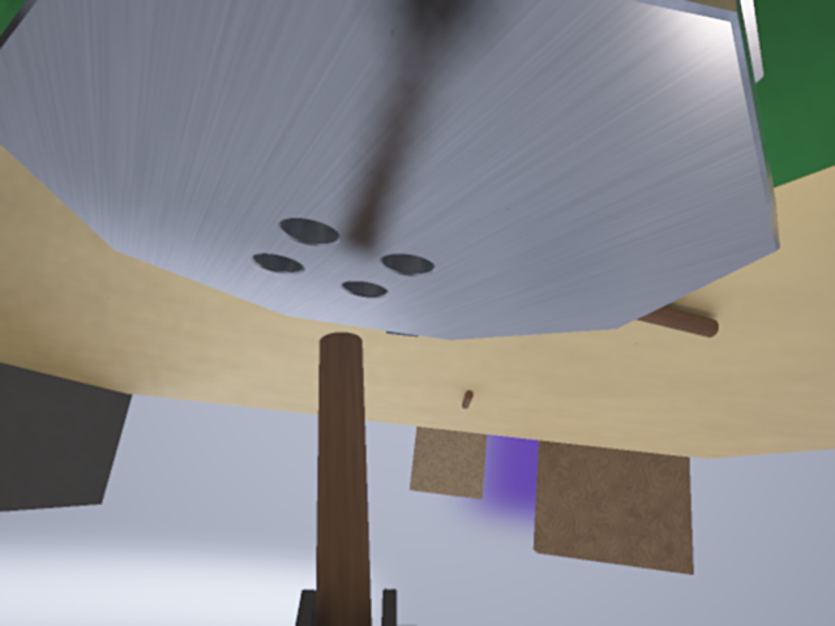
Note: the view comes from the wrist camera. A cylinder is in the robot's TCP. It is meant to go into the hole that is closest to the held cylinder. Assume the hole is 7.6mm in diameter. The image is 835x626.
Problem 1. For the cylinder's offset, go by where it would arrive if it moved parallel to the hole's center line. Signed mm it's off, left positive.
2.5 mm

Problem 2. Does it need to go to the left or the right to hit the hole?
right

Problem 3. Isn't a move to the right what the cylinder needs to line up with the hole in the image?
Yes

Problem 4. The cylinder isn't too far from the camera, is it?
Yes, it is.

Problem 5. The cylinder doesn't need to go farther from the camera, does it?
No, it doesn't.

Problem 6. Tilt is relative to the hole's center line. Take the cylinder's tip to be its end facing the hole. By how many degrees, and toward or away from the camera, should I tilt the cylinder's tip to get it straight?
15.0 degrees, toward the camera.

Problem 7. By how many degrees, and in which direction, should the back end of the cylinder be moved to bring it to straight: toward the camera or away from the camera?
15.0°, away from the camera

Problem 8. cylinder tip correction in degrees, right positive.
9.0
